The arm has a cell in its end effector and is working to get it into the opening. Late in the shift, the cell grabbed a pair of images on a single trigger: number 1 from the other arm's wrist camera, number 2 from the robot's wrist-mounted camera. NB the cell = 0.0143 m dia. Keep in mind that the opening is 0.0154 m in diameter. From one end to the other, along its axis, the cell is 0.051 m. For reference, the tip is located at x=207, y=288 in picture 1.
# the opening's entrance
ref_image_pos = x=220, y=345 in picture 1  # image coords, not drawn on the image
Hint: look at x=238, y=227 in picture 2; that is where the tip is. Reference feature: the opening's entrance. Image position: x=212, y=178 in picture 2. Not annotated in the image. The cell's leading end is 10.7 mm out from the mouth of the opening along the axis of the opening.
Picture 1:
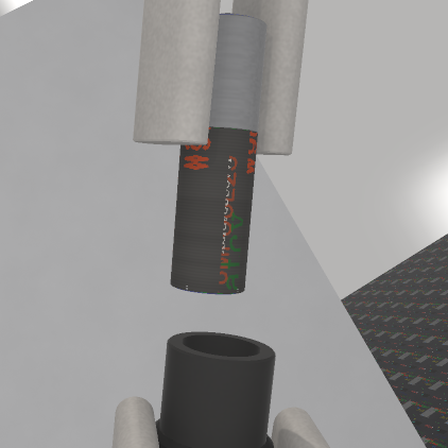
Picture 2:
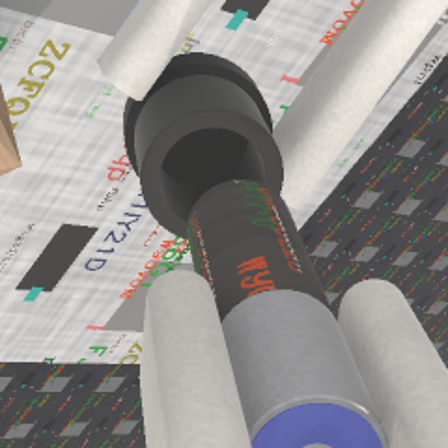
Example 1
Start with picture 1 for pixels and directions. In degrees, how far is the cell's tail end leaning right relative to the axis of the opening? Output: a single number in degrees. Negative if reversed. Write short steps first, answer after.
Tip at x=207, y=288
50 mm back along its center line: x=227, y=23
If it were straight, that would be at x=233, y=22
The difference has a component of 5.1 px left
At about 5.45 px/mm, that's 5.1 / 5.45 = 0.9 mm
Its tail end leans asin(0.9 / 50) = 1° that way, so its tip points right
Answer: -1

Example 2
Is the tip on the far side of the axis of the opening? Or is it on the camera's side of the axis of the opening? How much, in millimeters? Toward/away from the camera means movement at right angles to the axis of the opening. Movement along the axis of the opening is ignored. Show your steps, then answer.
Picture 1: tip at x=207, y=288, opening at x=220, y=345
Picture 2: tip at x=238, y=227, opening at x=212, y=178
Let g be the gap along the axis, d the offset away from picture 1's camera, and s the offset to the right in picture 1
s ≈ -3.7 mm
In picture 1 it looks 10.4 mm out along the axis: 0.97 g + 0.25 d = 10.4
In picture 2 it looks 1.4 mm across the axis (right is positive): -0.91 d - 0.42 s = 1.4
Solving: g = 10.7 mm, d = 0.2 mm
Answer: 0.2 mm to the far side

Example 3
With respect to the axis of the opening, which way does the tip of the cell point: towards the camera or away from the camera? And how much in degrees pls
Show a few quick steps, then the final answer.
If it were straight, the cell would be seen about 80° from end-on
It's seen about 81° from end-on
Its tail end leans 81 - 80 = 1° away from the camera, so its tip points towards the camera
Answer: 1° towards

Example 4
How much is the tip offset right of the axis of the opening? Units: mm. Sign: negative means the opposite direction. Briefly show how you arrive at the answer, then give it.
Tip at x=207, y=288, opening at x=220, y=345
Gap along the axis ≈ 10.7 mm
Pushed straight in, it lands at x=201, y=342
Its miss has a component of 19.3 px left
Scale that way ≈ 5.2 px/mm
Offset = 19.3 / 5.2 = 3.7 mm
Answer: -3.7
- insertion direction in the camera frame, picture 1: [-0.08, 0.99, 0.11]
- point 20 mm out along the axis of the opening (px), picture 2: x=231, y=236
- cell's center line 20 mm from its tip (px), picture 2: x=262, y=301
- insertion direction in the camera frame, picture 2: [-0.04, -0.22, 0.97]
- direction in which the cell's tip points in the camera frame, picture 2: [-0.04, -0.25, 0.97]
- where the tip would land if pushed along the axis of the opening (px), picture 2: x=228, y=196

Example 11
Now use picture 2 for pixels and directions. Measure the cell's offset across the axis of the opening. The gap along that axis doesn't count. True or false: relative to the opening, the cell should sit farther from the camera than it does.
False
